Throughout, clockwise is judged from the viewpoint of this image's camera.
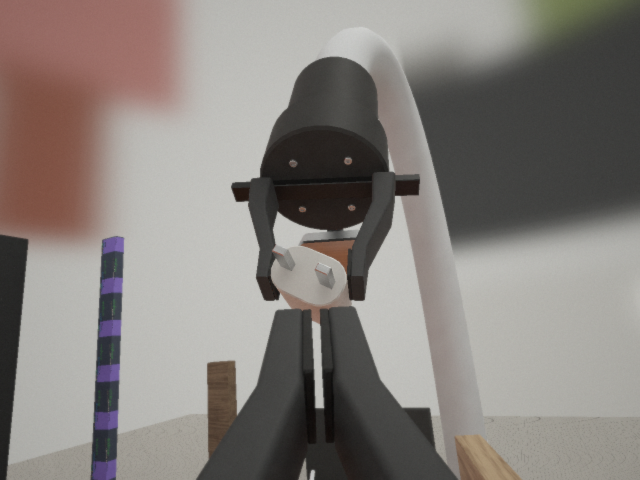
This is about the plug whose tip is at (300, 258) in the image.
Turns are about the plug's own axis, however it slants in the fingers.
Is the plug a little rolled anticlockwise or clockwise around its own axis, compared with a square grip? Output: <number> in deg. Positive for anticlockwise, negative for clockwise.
-25
